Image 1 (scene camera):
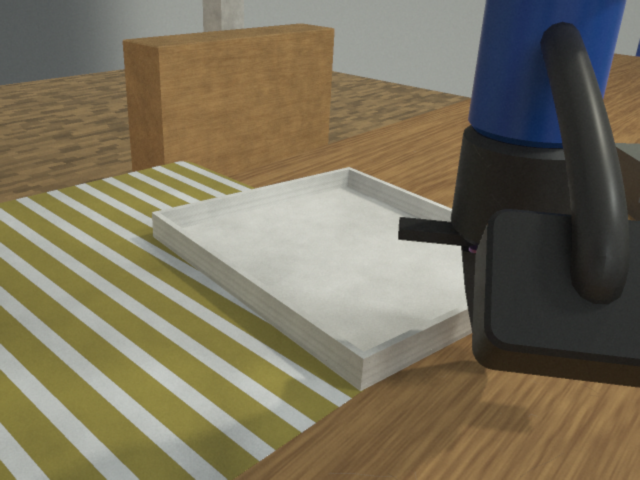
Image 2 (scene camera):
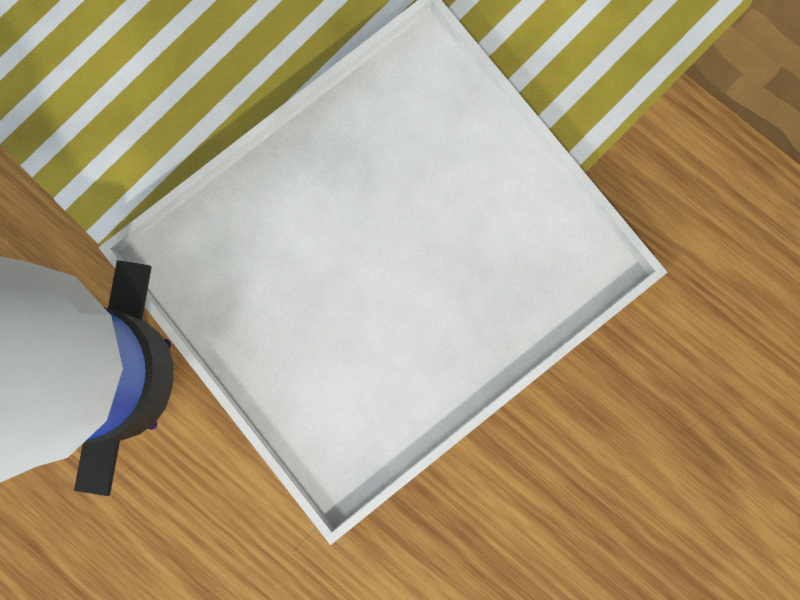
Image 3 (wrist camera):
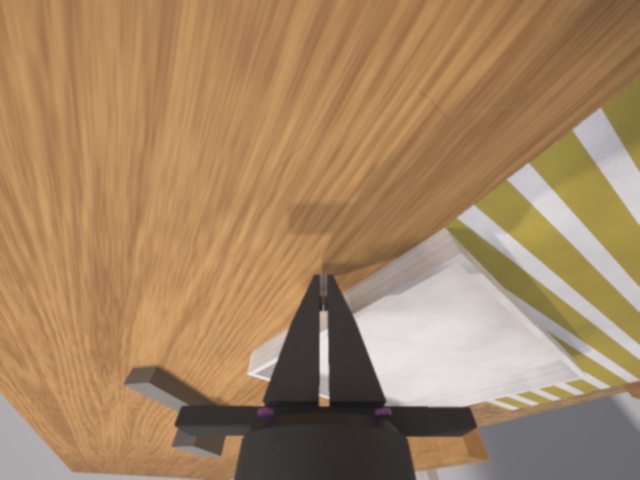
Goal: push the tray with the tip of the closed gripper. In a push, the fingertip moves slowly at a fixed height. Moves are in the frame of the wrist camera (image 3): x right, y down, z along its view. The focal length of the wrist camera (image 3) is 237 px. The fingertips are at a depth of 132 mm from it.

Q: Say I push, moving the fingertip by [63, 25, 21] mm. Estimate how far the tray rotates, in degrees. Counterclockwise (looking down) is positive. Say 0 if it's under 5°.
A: -13

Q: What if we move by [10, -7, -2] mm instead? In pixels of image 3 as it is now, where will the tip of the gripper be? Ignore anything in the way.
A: [340, 269]
